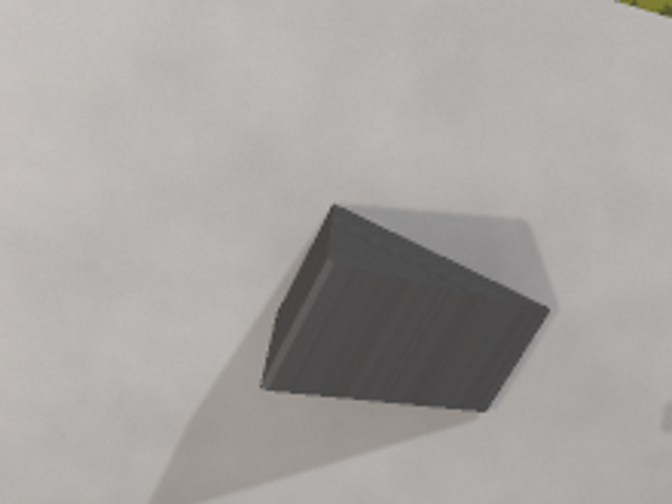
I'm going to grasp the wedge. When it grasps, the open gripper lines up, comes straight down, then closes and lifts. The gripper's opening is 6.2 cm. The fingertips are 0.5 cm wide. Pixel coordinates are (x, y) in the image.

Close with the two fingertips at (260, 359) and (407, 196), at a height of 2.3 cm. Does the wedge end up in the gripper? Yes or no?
Yes
